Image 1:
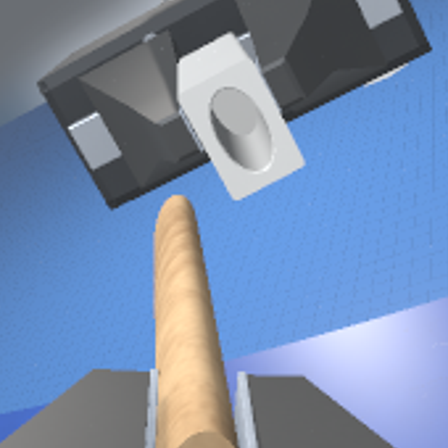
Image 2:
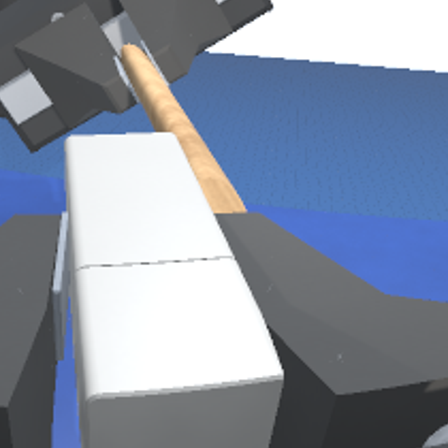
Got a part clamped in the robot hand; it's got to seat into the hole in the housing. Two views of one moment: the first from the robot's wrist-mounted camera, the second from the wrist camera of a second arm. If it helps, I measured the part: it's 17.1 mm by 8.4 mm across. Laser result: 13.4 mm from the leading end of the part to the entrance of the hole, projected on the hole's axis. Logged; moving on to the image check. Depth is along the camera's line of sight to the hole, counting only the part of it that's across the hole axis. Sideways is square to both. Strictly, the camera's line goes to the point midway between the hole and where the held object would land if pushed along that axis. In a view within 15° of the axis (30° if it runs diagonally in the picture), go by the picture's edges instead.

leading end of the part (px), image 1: (176, 236)
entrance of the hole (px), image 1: (242, 130)
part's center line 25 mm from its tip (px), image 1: (180, 281)
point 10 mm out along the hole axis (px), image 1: (246, 142)
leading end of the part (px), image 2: (221, 211)
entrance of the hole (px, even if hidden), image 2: (120, 208)
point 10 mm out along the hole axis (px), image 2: (114, 180)
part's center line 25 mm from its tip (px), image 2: (188, 154)
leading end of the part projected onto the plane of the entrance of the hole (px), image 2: (241, 249)
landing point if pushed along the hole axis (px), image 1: (176, 214)
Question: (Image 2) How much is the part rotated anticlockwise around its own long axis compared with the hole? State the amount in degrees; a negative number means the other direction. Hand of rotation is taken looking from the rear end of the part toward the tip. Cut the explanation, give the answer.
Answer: -32.1
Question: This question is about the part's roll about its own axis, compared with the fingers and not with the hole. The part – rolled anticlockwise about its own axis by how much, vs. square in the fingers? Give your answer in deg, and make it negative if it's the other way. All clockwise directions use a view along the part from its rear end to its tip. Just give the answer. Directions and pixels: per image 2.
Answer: -1.1
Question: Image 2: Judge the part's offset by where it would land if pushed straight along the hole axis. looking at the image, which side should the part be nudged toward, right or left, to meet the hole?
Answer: left
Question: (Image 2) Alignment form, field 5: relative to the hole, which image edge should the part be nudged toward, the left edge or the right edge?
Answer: Left edge
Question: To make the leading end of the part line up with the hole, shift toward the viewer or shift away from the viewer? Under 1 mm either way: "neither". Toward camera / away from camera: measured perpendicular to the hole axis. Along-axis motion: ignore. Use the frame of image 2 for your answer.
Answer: toward
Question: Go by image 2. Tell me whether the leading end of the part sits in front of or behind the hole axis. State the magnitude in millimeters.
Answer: behind, 16.0 mm
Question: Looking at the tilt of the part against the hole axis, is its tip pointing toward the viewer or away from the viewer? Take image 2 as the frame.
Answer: away
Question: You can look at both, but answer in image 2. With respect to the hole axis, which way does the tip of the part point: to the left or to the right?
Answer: right
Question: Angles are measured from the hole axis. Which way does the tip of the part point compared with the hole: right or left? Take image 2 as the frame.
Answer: Right
